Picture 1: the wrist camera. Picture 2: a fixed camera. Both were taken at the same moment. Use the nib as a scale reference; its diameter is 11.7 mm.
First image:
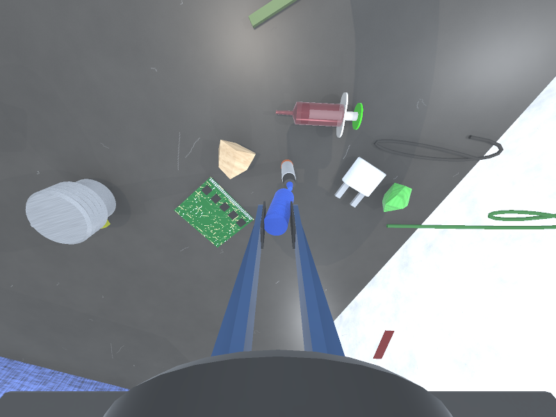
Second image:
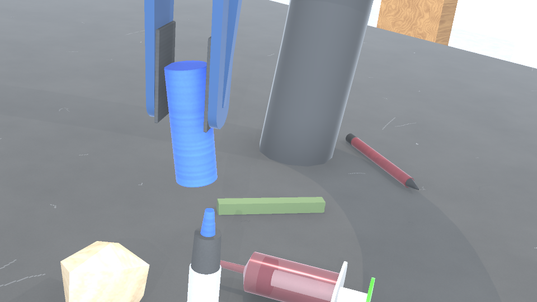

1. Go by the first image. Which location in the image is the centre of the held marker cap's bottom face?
[284, 197]
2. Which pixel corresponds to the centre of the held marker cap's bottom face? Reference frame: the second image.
[196, 179]
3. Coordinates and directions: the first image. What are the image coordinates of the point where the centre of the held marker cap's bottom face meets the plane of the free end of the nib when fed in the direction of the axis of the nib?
[283, 191]
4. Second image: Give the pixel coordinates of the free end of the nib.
[209, 210]
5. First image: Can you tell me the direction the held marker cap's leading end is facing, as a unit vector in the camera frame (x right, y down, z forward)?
[0.15, -0.43, 0.89]
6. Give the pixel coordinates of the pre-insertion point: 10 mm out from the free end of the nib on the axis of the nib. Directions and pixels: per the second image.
[211, 186]
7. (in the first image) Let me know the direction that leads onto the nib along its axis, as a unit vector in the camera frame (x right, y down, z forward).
[0.00, -0.44, 0.90]
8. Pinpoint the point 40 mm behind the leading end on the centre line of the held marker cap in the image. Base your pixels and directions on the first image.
[276, 222]
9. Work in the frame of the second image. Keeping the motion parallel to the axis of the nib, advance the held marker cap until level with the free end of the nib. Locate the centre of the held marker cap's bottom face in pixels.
[194, 209]
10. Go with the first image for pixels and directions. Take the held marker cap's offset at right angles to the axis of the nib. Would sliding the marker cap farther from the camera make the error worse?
Yes
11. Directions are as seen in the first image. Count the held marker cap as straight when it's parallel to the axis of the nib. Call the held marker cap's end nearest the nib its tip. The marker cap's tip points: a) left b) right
b
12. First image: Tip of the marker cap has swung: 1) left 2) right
2
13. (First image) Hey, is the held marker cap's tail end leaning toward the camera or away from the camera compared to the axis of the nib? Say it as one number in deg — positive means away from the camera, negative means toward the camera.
-1
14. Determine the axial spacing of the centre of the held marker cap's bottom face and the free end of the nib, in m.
0.013 m
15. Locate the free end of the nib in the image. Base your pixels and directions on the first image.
[290, 189]
